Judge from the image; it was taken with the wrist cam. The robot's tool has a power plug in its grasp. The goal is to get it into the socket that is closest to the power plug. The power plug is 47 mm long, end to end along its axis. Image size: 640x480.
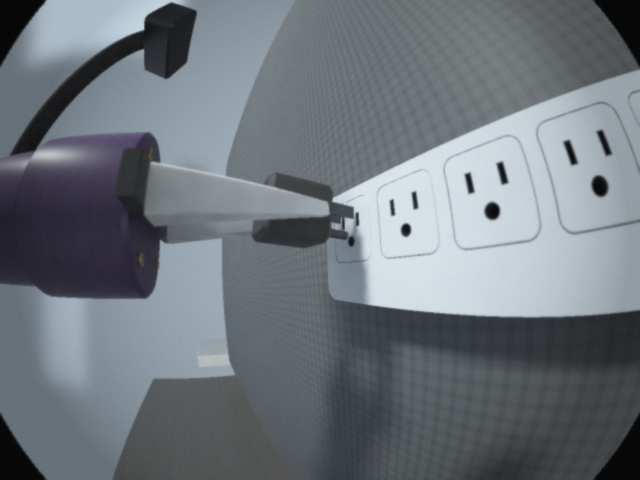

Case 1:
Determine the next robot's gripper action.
Tilt the power plug's rear end 5 degrees toward the bottom of the picture and 4 degrees nearer to the camera, pivoting on its tip. Shift the power plug 2.9 mm toward the bottom of the picture and 0.7 mm nearer to the camera. Then push it straight in.
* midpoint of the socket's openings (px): [350, 230]
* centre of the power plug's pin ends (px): [346, 225]
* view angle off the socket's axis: 53 degrees
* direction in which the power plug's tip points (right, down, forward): [0.89, 0.13, 0.43]
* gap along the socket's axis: 2.5 mm
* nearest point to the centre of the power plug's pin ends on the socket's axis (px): [347, 230]
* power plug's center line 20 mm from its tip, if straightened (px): [313, 222]
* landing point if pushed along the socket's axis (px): [350, 225]
